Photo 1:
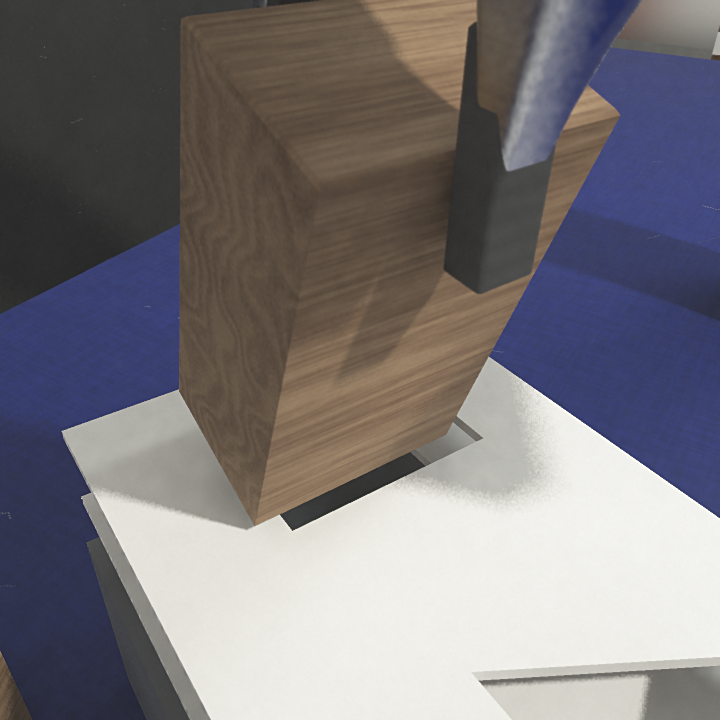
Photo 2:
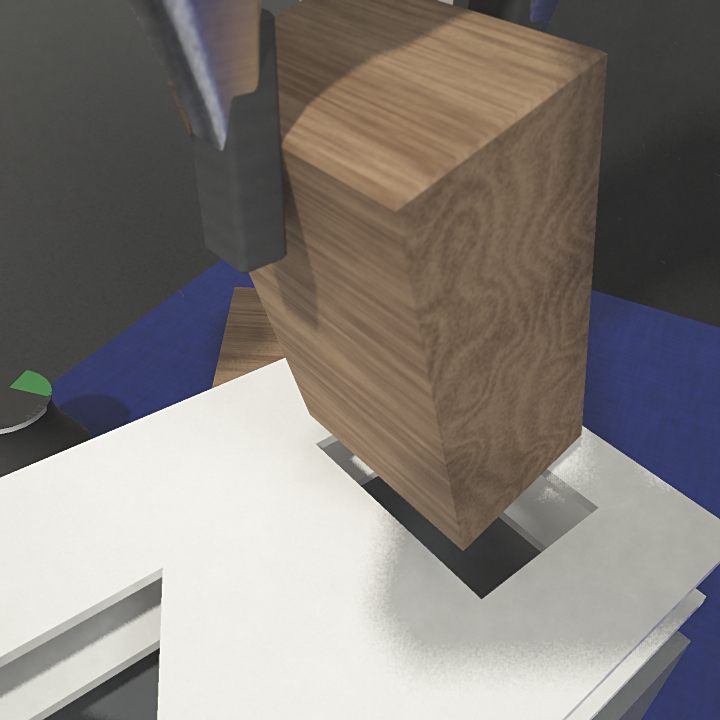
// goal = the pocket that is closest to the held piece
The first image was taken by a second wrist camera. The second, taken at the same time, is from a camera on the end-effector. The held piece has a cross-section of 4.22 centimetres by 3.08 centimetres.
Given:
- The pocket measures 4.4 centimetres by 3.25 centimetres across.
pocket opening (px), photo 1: [347, 433]
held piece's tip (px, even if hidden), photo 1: [315, 415]
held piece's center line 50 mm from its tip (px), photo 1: [367, 222]
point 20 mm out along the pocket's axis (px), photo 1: [346, 351]
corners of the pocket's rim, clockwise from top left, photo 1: [213, 429], [388, 360], [483, 438], [292, 531]
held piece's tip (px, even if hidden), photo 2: [438, 425]
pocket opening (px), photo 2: [453, 474]
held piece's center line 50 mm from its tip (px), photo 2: [399, 226]
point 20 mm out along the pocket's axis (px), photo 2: [471, 395]
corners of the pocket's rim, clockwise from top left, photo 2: [315, 443], [432, 383], [598, 507], [481, 599]
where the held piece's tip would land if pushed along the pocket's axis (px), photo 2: [433, 452]
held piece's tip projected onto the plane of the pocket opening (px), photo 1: [316, 442]

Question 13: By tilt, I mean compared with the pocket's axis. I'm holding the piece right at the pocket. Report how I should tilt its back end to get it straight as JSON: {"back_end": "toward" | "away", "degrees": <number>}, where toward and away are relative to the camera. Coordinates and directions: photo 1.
{"back_end": "away", "degrees": 18}

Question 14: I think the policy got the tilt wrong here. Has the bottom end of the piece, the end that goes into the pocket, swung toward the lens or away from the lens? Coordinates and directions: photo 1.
away

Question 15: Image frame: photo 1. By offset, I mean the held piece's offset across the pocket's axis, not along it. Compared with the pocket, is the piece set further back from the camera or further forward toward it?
Further forward

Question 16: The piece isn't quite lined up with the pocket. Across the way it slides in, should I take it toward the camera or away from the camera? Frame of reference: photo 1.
away
